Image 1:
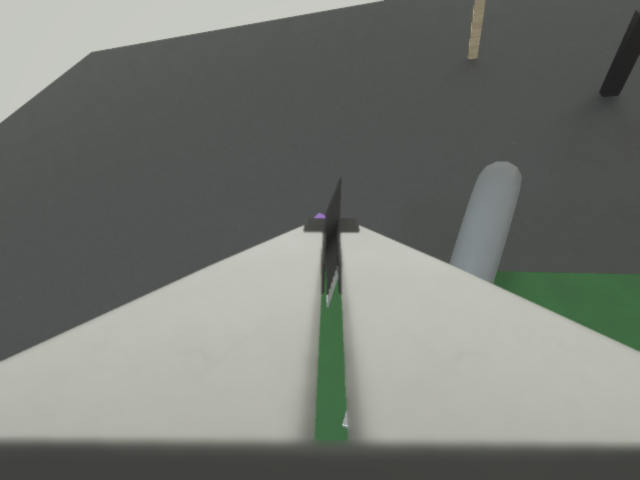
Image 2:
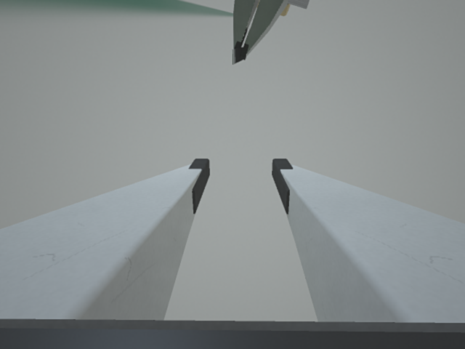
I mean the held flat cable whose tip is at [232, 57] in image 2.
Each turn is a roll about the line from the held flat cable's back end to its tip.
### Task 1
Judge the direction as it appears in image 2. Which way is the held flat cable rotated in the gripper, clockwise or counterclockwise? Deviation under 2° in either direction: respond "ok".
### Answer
counterclockwise
